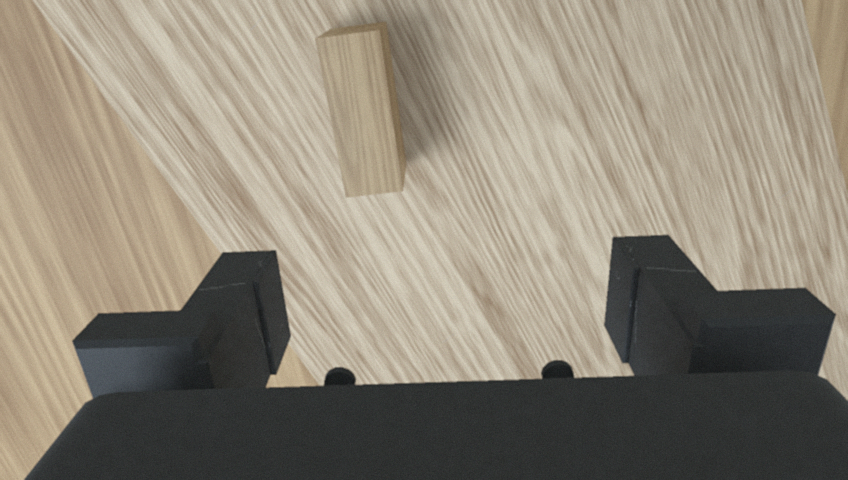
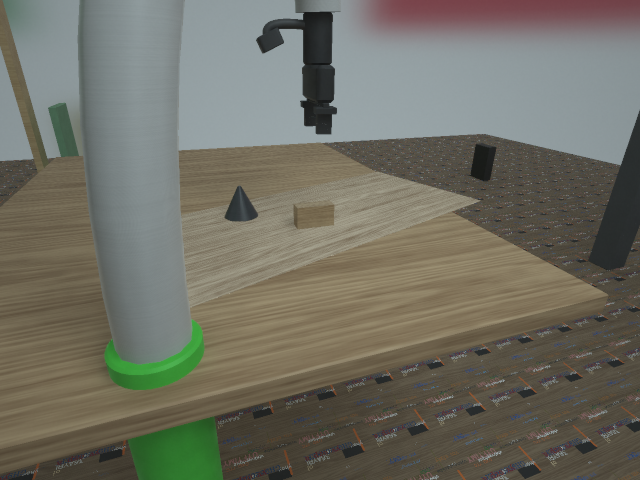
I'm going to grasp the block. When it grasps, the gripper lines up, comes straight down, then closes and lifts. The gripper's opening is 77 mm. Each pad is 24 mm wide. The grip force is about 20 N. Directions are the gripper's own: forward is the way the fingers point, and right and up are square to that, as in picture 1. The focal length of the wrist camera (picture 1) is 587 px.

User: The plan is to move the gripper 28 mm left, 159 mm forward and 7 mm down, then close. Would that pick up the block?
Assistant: Yes
